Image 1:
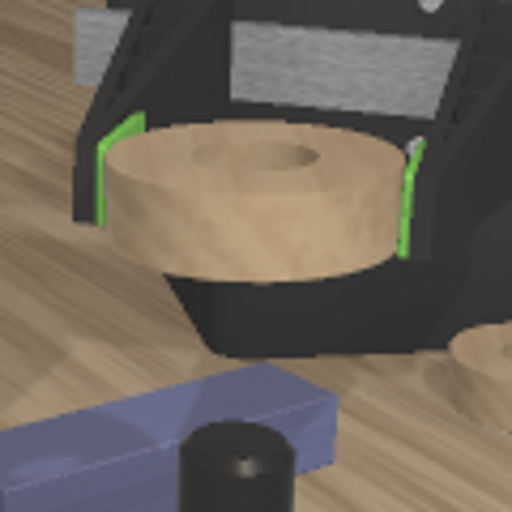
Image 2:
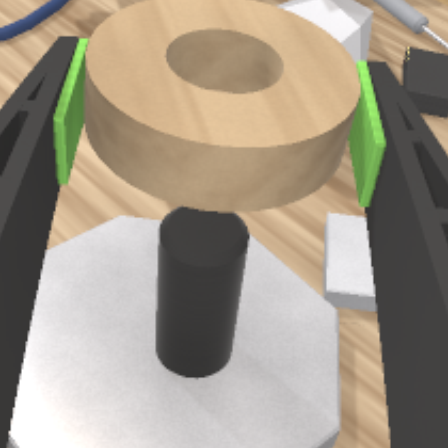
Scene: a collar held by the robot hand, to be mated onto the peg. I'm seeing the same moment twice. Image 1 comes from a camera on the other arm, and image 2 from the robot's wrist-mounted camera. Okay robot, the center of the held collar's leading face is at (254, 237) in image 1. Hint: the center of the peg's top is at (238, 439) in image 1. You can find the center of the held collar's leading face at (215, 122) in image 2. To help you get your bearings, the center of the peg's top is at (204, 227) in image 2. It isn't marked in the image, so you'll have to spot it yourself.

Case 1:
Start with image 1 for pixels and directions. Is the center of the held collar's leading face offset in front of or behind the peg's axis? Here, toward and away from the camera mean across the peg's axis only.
behind

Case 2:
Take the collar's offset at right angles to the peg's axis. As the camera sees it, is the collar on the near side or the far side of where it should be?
the far side
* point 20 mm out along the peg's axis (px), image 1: (243, 333)
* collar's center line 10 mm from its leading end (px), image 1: (255, 181)
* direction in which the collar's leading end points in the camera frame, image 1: [-0.02, 0.93, 0.37]
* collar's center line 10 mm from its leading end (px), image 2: (222, 79)
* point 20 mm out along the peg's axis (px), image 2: (211, 161)
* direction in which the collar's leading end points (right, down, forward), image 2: [-0.13, 0.78, 0.61]
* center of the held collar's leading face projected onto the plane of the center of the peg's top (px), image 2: (203, 248)
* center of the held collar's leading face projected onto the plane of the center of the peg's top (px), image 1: (245, 425)

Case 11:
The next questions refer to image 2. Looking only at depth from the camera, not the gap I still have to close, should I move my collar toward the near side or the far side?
Toward the far side.

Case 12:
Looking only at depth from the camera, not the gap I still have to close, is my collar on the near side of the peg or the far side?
It's on the near side.
